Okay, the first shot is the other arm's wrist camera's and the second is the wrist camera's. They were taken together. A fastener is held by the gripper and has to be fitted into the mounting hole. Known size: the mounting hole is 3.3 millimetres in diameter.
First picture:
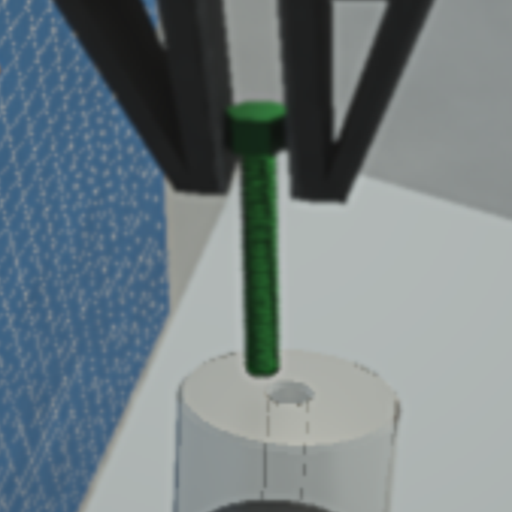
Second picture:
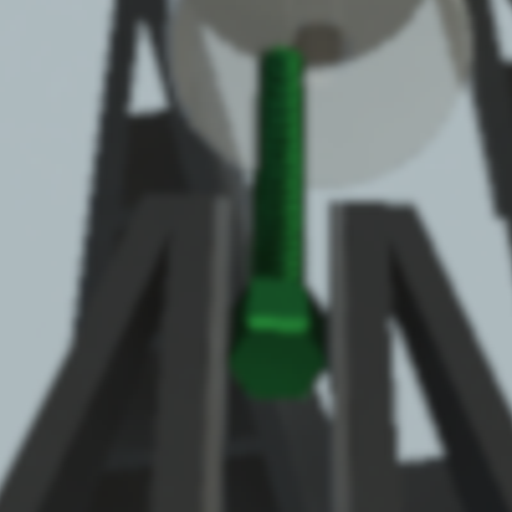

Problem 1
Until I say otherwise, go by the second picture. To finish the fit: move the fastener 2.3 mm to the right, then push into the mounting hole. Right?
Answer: Not yet. Tilt the fastener's tail end 3 degrees to the right and 9 degrees nearer to the camera, pivoting on its tip. Then make that move, and push it straight in.
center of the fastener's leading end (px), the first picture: [262, 369]
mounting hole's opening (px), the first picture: [289, 392]
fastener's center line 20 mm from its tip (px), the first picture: [257, 141]
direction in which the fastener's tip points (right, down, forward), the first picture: [0.02, 0.93, 0.38]
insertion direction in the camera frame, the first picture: [-0.05, 0.97, 0.23]
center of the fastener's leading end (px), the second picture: [280, 64]
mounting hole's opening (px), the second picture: [318, 52]
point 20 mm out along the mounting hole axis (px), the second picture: [341, 246]
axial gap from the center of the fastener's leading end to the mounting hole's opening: 1.7 mm
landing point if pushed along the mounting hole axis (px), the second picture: [279, 51]
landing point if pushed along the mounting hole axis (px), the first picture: [261, 388]
